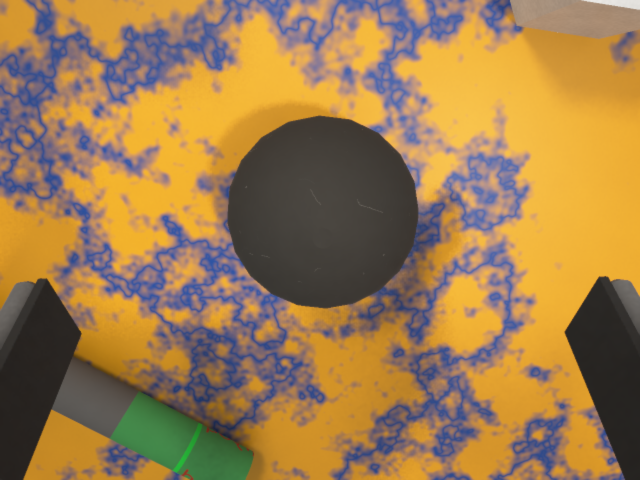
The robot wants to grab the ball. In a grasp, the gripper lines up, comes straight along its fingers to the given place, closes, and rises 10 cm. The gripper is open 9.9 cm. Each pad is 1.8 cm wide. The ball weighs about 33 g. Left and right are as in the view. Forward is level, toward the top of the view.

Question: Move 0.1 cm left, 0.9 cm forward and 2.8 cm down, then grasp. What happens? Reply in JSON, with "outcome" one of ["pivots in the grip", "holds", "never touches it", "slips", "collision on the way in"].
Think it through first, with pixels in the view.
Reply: Open fingertips: (114, 226) and (519, 224)
Their height above the table: 2.7 cm
Way in: clear.
The fingers overlap it by 1.9 cm from their tips.
Width at the pads: 4.5 cm
Once gripped, the pads press on it about 15° from head-on.
Weight: about 33 g
Center of mass: (322, 213)
The pads can hold that.
Answer: {"outcome": "holds"}
